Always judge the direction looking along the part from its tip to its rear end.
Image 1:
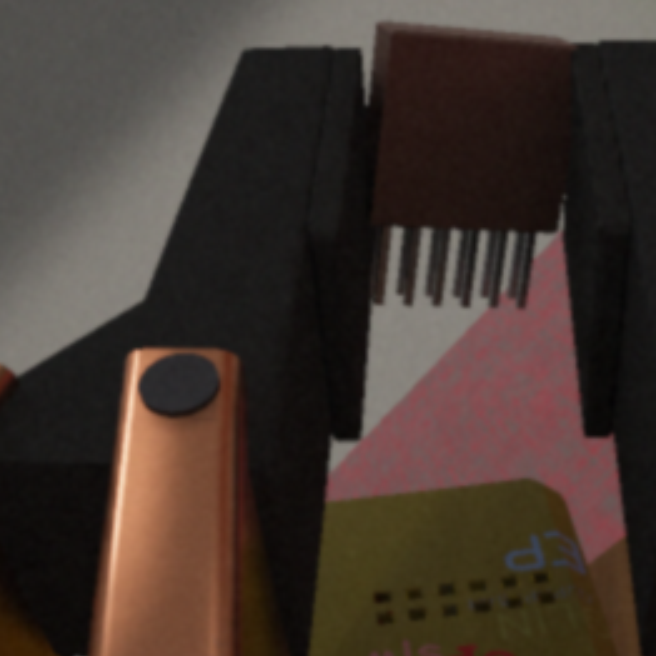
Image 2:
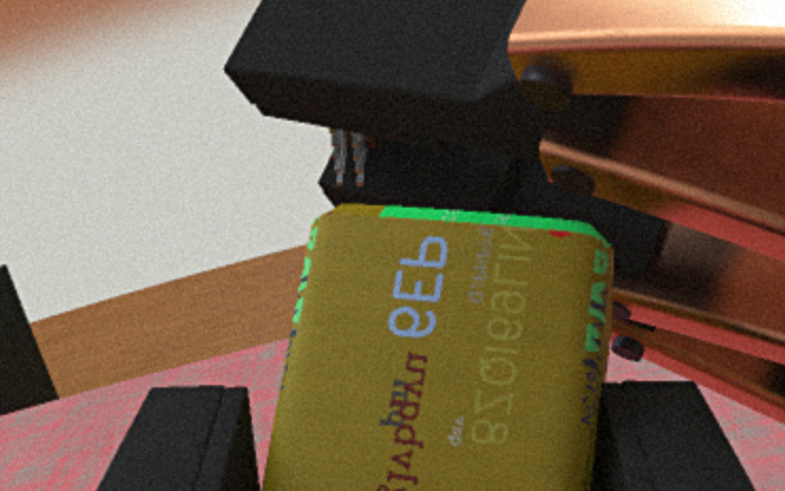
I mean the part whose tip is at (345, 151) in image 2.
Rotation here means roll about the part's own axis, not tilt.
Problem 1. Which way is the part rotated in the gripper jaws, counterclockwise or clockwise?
Clockwise
